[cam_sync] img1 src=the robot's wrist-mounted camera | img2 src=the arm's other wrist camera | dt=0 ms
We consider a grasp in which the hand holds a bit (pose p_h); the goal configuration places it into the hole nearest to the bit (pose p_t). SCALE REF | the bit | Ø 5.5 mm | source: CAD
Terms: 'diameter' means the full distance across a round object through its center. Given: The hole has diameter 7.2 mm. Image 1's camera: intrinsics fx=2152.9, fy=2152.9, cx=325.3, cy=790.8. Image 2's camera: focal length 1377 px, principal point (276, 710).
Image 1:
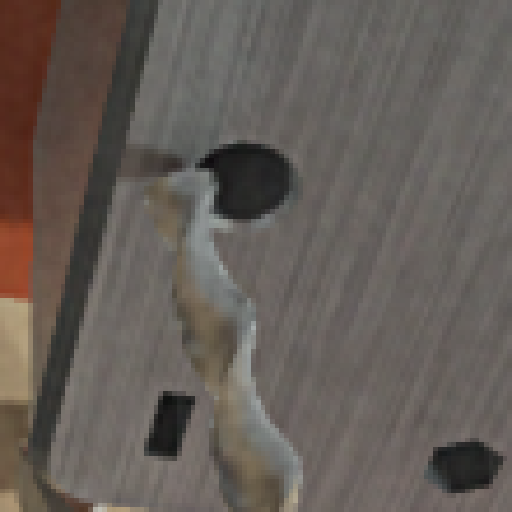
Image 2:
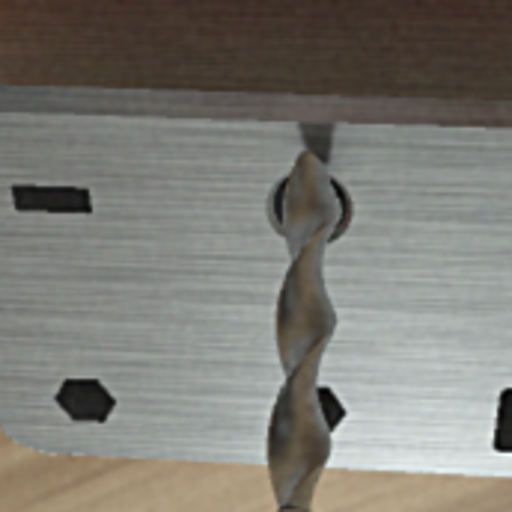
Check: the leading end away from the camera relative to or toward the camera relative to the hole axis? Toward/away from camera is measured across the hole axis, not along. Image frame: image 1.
toward
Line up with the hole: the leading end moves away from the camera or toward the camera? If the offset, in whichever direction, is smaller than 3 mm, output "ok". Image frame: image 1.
ok
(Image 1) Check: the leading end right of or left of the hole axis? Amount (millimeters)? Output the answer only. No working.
left, 4 mm
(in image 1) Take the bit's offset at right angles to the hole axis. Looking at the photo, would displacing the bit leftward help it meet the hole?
No
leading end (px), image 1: (179, 185)
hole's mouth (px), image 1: (242, 188)
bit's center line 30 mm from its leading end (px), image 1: (267, 502)
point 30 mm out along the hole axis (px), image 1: (261, 506)
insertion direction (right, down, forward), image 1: [-0.06, -0.84, 0.54]
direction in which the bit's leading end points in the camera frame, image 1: [-0.22, -0.82, 0.53]
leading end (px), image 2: (314, 173)
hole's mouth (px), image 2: (309, 209)
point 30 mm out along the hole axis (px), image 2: (280, 414)
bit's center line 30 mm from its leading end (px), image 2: (300, 423)
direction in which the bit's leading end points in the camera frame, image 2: [0.05, -0.88, 0.47]
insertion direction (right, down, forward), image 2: [0.09, -0.80, 0.60]
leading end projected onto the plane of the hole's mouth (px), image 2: (315, 164)
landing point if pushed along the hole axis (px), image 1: (179, 171)
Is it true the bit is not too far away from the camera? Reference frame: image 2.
Yes
